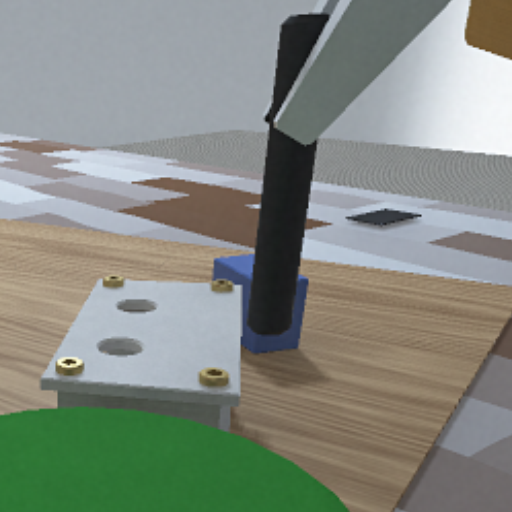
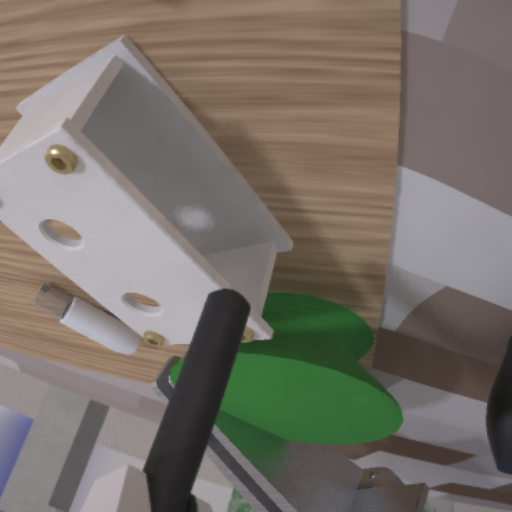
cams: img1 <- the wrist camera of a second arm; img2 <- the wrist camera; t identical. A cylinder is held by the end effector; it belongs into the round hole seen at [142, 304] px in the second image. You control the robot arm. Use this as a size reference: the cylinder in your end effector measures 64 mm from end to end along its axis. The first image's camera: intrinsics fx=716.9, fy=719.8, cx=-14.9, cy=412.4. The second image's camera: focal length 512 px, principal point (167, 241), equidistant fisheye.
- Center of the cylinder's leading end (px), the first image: (267, 331)
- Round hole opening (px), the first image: (120, 346)
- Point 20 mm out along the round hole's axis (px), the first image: (123, 264)
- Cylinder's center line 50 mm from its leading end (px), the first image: (298, 92)
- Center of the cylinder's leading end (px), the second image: (230, 297)
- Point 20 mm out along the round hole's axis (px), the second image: (115, 372)
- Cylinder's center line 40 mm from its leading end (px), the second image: (167, 478)
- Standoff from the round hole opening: 0.4 cm
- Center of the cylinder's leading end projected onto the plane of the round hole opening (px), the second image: (235, 281)
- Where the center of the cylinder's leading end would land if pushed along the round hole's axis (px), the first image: (265, 348)
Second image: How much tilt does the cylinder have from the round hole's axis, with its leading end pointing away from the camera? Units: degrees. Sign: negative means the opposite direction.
1
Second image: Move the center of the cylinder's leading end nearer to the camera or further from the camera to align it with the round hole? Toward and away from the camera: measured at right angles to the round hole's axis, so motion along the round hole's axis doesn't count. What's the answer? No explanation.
Further
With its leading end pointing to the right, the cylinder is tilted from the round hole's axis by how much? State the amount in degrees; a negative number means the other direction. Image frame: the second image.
2
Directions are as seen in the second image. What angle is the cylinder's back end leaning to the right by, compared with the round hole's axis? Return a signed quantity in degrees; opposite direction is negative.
-2
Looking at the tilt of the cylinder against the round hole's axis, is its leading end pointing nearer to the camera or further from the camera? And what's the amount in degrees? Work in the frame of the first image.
Nearer, 2°
